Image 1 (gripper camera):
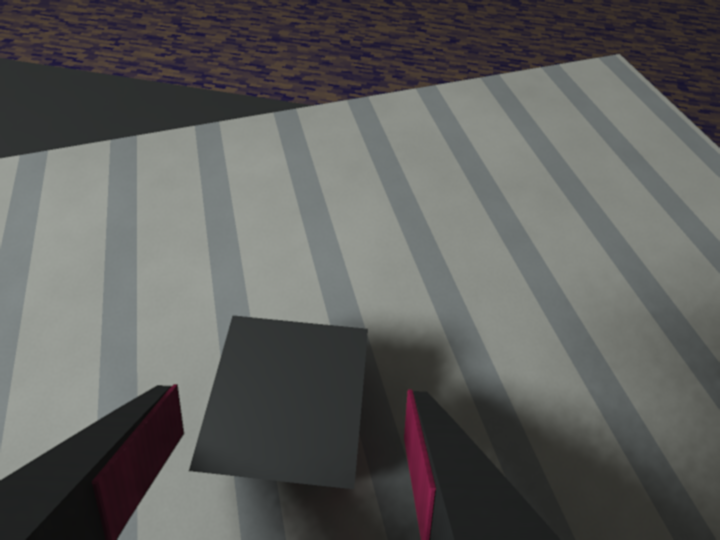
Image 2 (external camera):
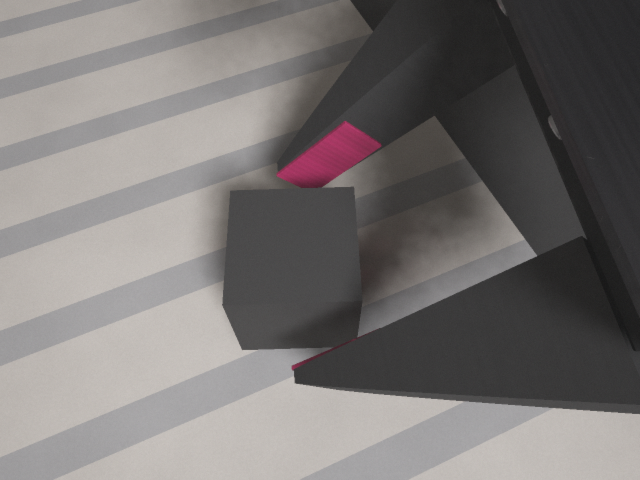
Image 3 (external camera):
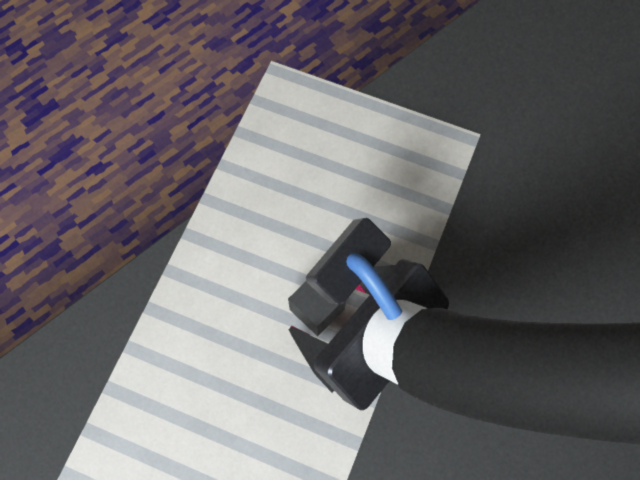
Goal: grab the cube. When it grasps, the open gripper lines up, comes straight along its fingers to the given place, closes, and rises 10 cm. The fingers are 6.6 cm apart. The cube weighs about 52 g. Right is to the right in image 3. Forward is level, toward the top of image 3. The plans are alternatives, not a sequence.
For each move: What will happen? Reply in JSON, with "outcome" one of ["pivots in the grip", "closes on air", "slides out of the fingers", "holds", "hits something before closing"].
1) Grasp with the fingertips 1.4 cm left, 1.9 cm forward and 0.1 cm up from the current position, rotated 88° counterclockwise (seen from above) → {"outcome": "hits something before closing"}
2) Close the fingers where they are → {"outcome": "holds"}
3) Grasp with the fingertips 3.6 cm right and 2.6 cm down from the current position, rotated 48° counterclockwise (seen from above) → {"outcome": "hits something before closing"}
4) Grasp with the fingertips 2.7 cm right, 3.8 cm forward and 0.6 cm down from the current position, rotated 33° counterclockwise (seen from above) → {"outcome": "hits something before closing"}
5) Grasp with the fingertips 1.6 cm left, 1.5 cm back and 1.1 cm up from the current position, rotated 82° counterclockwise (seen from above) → {"outcome": "holds"}
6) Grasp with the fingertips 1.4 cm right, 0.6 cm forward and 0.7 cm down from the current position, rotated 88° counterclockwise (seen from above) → {"outcome": "holds"}
